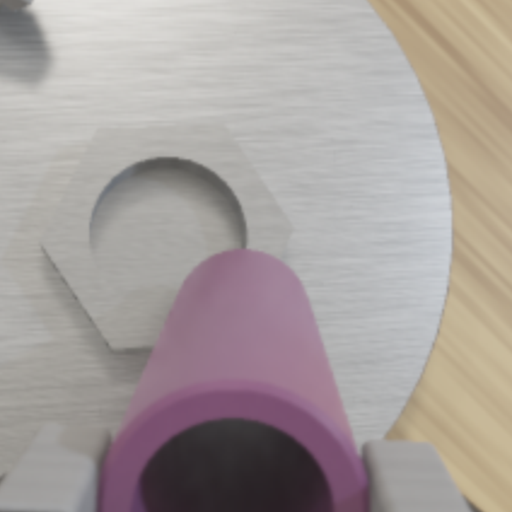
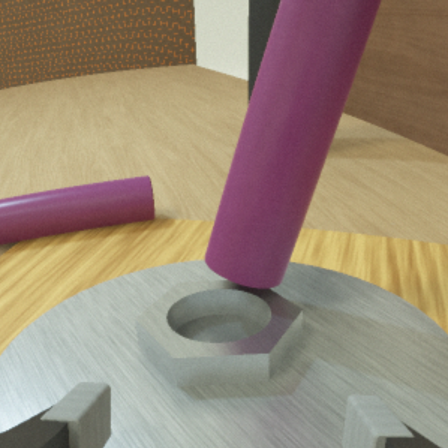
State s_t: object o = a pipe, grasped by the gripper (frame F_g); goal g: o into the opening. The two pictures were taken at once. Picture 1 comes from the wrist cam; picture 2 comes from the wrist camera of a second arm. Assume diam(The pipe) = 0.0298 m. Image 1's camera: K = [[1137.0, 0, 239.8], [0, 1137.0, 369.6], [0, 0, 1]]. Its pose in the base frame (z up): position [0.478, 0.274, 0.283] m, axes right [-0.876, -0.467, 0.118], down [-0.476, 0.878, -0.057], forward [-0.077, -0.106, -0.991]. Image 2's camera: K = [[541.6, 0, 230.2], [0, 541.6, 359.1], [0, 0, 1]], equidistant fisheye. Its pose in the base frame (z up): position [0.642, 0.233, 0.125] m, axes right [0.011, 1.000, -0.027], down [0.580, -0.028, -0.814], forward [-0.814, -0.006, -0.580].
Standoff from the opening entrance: 5.9 mm
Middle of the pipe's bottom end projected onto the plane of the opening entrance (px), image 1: (239, 320)

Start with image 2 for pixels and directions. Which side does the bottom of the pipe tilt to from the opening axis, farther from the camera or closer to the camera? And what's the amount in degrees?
Closer, 1°

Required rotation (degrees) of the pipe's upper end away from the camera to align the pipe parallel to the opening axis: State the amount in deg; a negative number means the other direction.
-1
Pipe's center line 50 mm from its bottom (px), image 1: (240, 365)
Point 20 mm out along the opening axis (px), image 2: (216, 259)

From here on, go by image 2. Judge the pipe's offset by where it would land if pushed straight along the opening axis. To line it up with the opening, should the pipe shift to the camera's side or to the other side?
the camera's side
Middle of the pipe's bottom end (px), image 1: (242, 317)
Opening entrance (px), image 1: (168, 234)
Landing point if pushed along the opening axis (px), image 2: (244, 281)
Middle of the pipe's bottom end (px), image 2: (243, 267)
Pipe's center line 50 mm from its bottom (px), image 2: (285, 137)
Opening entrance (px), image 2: (218, 313)

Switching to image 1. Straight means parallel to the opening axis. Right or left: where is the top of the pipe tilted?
left

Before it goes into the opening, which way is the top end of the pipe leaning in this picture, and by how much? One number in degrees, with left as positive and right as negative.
7°

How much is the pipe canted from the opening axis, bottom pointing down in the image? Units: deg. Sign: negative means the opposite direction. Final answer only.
-16

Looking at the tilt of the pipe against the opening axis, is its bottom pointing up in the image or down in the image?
Up
